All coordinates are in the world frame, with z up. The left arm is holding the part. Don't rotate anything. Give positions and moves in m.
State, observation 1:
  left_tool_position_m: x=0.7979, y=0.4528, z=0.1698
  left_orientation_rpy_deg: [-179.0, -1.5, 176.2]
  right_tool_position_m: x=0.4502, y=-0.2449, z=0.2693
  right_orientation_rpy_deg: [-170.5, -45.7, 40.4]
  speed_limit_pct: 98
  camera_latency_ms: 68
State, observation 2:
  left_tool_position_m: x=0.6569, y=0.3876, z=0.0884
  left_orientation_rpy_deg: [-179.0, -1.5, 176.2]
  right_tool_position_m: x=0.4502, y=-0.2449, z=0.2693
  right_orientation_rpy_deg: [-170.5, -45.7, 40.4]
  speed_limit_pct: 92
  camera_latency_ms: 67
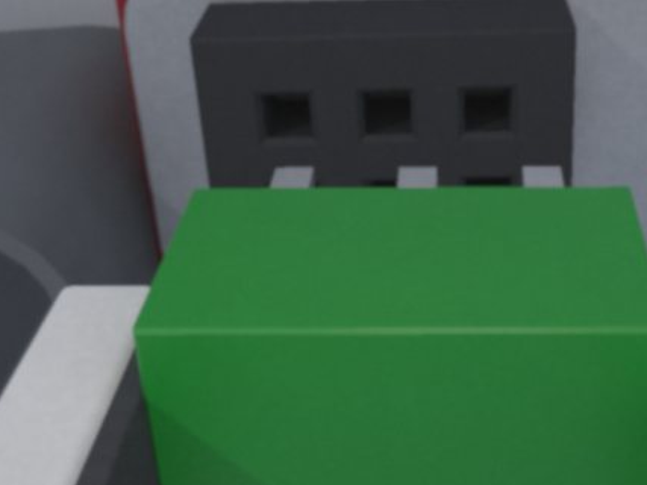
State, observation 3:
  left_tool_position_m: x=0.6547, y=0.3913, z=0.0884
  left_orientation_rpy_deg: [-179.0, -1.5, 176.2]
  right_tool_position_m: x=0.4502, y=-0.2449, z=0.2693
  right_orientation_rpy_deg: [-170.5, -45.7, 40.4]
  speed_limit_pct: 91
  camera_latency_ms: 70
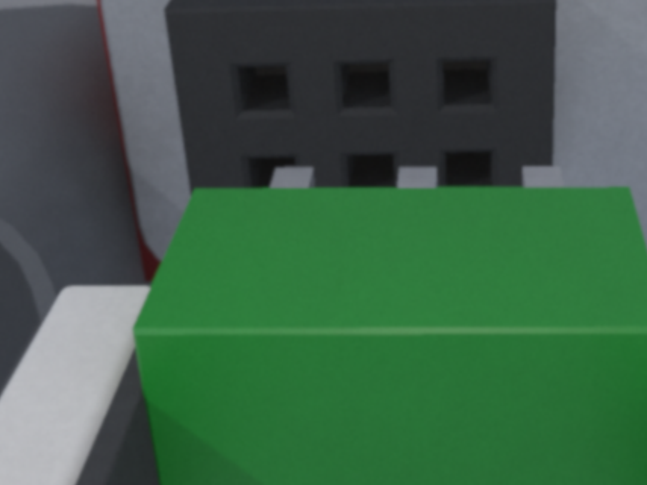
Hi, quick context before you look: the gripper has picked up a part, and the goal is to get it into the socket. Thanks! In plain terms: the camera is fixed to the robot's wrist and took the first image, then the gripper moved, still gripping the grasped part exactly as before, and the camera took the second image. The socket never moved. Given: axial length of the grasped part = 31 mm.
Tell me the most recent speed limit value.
91%
